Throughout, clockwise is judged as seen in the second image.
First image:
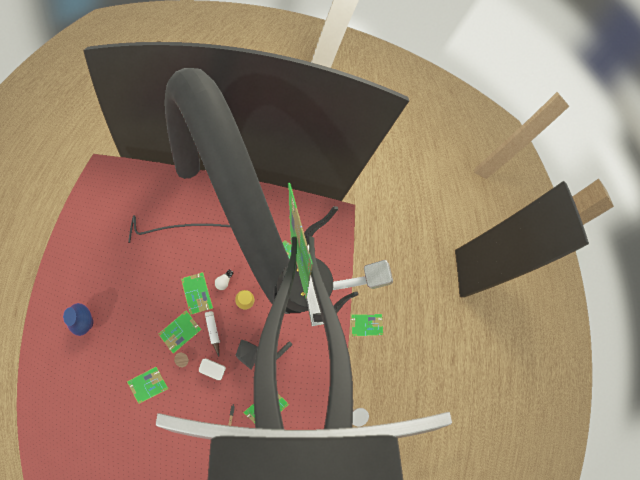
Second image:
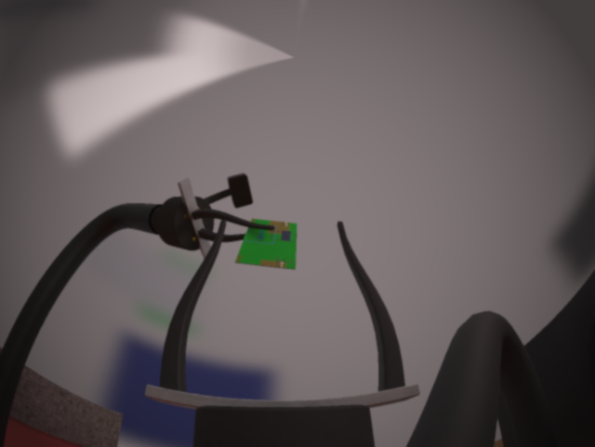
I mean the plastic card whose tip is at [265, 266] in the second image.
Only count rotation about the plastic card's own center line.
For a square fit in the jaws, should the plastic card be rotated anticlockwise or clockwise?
Anticlockwise

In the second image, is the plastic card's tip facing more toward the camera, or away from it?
Toward

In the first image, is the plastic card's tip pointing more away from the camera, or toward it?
Away
